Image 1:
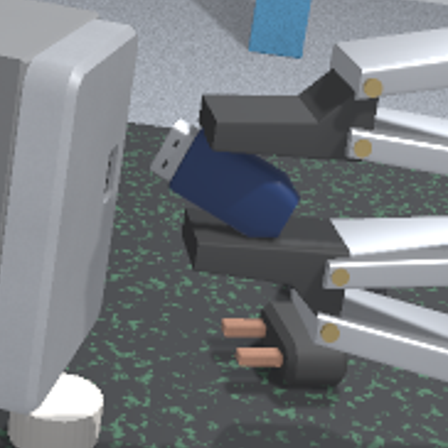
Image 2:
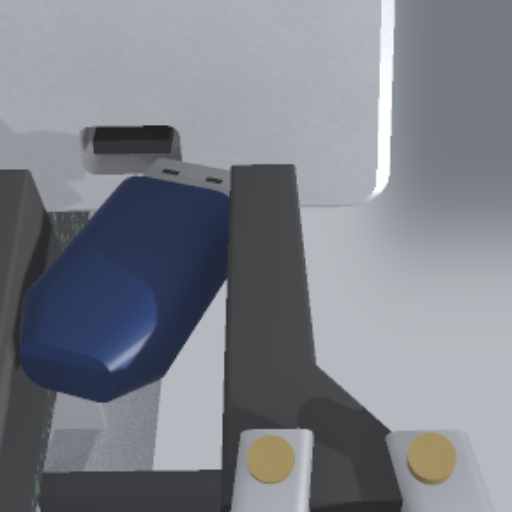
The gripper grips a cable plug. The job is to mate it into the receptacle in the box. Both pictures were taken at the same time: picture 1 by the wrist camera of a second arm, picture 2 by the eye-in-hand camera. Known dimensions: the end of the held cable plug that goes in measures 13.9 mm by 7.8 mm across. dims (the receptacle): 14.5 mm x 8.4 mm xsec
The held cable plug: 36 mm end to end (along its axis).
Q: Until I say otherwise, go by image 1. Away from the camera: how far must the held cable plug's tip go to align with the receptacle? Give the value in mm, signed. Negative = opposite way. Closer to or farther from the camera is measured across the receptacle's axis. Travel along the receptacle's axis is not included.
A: 6.4
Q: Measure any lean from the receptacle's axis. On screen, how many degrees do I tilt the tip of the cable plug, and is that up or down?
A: 19°, down
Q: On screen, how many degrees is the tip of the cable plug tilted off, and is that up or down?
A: 19°, up
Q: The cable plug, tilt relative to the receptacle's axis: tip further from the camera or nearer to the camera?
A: Nearer
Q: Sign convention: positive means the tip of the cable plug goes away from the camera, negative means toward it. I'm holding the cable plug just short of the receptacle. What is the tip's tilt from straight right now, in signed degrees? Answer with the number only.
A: -6
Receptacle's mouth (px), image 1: [111, 173]
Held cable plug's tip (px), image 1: [164, 143]
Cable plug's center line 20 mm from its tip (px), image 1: [233, 184]
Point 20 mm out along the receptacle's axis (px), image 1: [187, 189]
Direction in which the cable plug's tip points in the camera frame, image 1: [-0.86, -0.50, 0.11]
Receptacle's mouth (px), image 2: [130, 150]
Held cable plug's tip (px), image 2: [203, 188]
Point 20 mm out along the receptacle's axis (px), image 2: [110, 238]
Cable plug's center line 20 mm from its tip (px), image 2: [134, 281]
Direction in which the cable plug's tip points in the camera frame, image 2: [0.34, -0.51, 0.79]
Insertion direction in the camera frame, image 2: [0.00, -0.55, 0.83]
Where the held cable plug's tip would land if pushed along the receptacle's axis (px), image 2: [210, 134]
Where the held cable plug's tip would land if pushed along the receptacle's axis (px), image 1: [114, 133]
